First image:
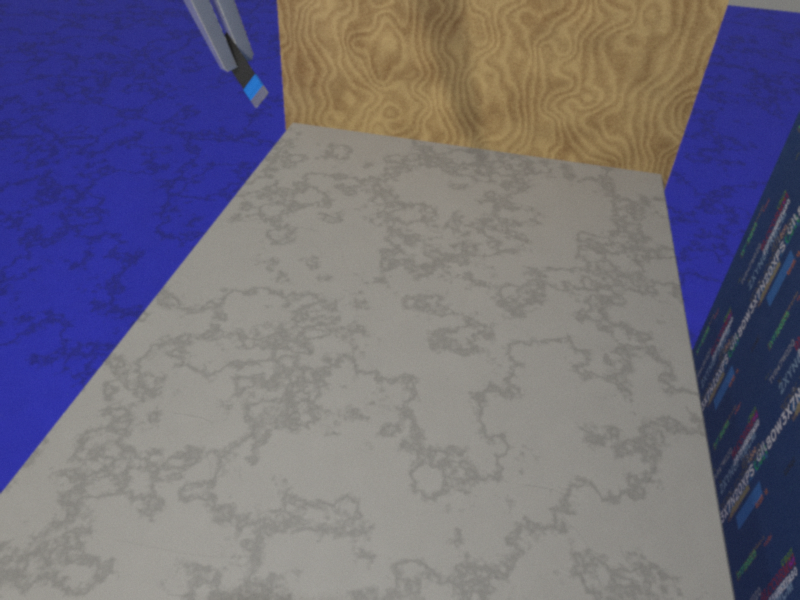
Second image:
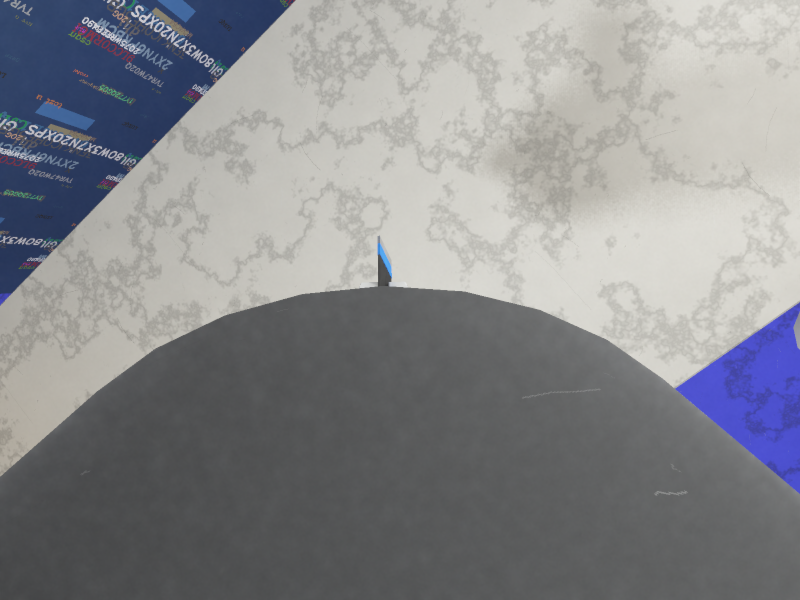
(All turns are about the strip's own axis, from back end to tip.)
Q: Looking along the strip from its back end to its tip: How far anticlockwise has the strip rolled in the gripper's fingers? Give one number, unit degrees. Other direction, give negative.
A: 19

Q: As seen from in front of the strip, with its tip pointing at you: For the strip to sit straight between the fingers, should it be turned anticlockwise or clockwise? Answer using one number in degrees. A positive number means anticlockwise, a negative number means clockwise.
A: 19

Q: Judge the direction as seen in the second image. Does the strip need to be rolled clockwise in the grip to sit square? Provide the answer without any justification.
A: yes

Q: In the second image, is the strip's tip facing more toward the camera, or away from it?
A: away
